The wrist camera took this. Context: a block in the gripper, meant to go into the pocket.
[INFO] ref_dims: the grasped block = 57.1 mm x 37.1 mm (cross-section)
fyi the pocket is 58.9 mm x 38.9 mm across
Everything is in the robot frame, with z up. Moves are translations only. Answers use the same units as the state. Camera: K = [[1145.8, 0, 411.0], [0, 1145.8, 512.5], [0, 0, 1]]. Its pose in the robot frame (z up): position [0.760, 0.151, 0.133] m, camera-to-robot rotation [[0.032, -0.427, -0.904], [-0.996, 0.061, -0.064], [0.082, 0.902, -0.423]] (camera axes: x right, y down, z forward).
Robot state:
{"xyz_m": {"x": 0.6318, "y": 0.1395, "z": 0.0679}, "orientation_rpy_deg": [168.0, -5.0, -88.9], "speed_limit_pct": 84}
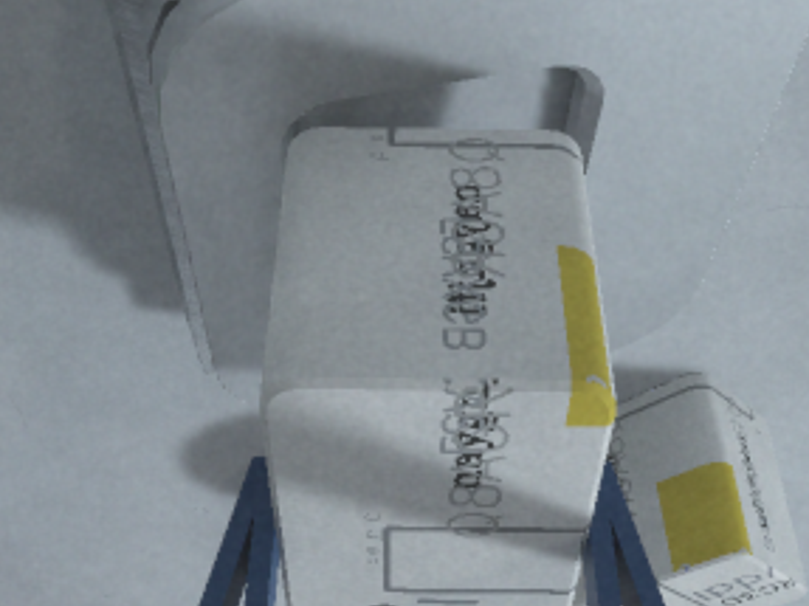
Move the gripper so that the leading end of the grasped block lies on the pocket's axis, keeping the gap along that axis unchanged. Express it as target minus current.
{"x": -0.0008, "y": -0.0033, "z": -0.0005}
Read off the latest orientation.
[168.0, -5.0, -88.9]
